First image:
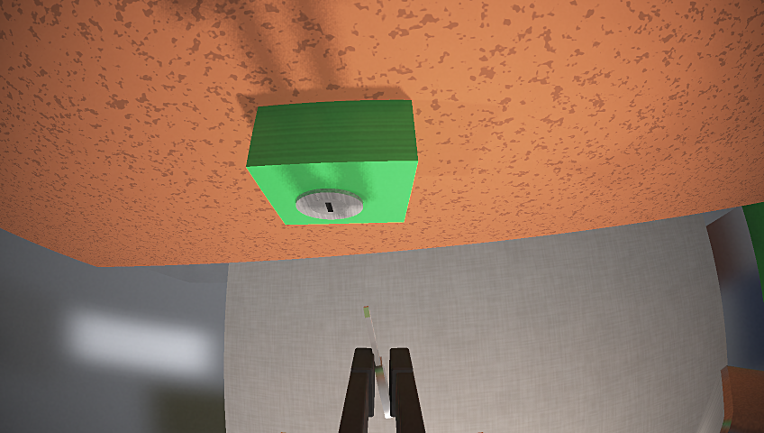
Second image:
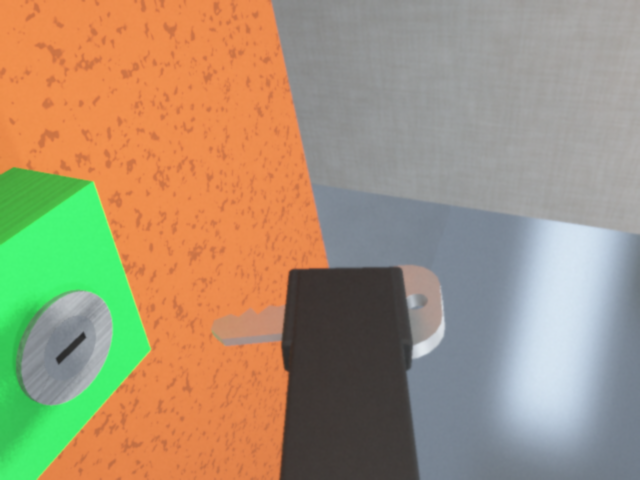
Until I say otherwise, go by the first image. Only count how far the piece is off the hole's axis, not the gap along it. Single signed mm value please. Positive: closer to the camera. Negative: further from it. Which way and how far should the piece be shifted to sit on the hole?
4.1
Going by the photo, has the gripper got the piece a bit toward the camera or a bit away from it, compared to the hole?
A bit away from the camera, 4.1 mm.
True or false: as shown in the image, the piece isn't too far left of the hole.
True
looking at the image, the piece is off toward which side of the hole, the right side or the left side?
the right side
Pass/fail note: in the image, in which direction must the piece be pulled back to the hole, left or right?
Left
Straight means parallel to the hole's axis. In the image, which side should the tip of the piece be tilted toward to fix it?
Right
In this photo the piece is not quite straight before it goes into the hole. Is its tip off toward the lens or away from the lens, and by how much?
Toward the lens, 16°
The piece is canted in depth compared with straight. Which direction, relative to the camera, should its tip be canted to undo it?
Away from the camera
